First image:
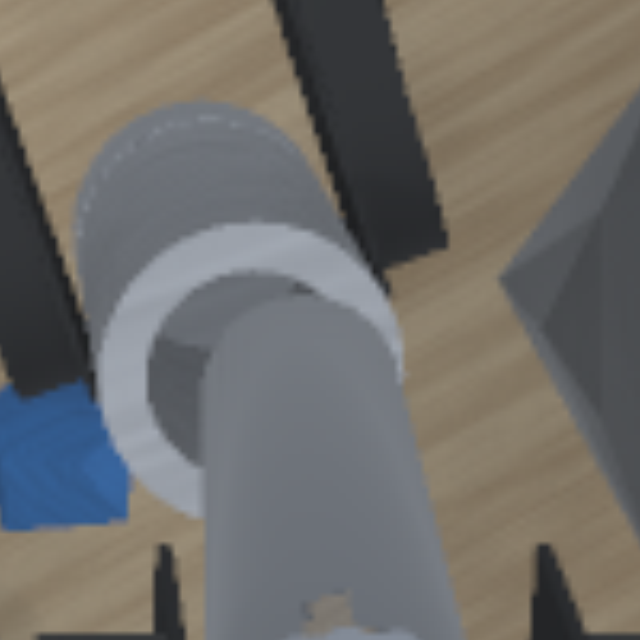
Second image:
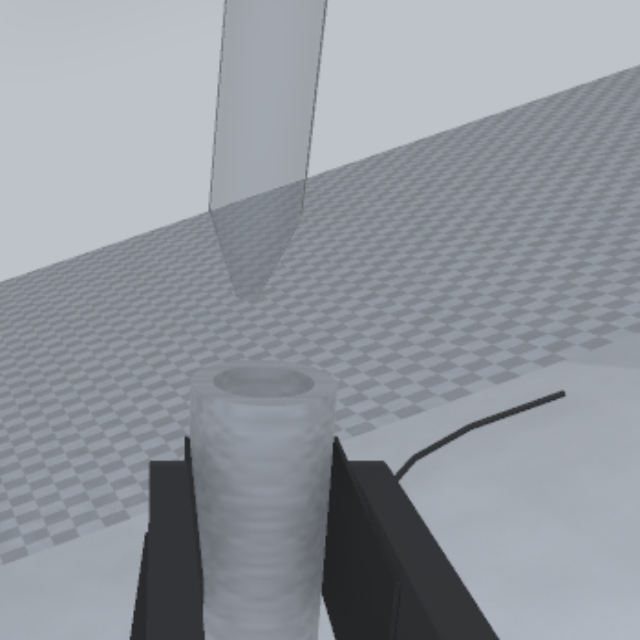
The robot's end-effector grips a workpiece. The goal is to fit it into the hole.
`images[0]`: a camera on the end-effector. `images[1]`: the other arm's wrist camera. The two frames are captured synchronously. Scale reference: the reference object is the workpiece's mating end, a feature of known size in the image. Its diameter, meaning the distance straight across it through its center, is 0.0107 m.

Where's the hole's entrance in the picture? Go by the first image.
(251, 376)
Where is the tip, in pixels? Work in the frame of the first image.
(296, 359)
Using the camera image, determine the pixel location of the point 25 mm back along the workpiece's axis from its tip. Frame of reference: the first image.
(309, 456)
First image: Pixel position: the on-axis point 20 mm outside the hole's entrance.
(278, 449)
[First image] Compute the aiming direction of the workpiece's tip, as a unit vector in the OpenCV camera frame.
[0.06, -0.35, 0.93]
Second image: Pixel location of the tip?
(247, 297)
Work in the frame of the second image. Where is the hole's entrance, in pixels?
(263, 381)
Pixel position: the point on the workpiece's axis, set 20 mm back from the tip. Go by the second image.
(264, 115)
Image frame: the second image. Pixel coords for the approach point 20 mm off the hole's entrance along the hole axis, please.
(271, 214)
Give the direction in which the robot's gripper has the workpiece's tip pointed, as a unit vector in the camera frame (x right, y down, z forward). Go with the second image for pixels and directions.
[-0.05, 0.88, 0.46]
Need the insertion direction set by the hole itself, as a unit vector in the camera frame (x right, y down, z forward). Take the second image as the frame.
[0.00, 0.90, 0.45]
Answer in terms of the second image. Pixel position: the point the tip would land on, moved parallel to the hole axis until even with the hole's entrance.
(243, 387)
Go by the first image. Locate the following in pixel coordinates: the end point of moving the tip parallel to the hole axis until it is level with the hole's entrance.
(281, 322)
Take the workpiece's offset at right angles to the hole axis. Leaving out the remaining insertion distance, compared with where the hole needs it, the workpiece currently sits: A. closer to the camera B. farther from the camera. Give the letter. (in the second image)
A
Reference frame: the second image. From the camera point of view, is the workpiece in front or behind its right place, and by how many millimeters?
In front, 2.7 mm
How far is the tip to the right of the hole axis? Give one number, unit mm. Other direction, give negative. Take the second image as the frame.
-2.4
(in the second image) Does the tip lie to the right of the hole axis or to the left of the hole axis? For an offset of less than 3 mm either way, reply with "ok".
ok
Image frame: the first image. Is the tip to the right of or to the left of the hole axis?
right
